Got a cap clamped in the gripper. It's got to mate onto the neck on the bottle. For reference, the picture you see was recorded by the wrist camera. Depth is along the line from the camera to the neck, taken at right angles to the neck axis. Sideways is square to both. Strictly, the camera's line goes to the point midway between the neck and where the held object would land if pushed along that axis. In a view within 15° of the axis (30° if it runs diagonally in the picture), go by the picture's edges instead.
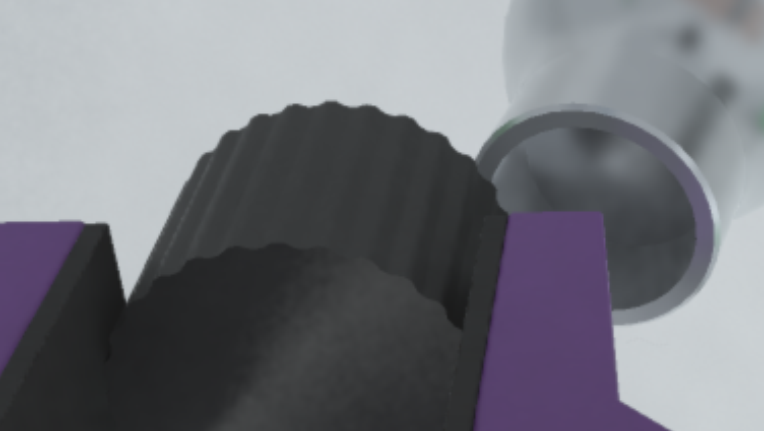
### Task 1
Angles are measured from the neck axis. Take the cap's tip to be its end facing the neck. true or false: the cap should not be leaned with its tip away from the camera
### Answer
true

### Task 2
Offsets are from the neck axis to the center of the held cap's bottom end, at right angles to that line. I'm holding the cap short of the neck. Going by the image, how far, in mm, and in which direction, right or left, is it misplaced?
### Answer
15.6 mm, left

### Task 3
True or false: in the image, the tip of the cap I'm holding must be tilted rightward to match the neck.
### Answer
True

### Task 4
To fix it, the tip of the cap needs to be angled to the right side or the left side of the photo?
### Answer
It needs to be angled to the right side.

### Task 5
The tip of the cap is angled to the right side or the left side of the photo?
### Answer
It is angled to the left side.

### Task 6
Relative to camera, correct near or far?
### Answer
Near
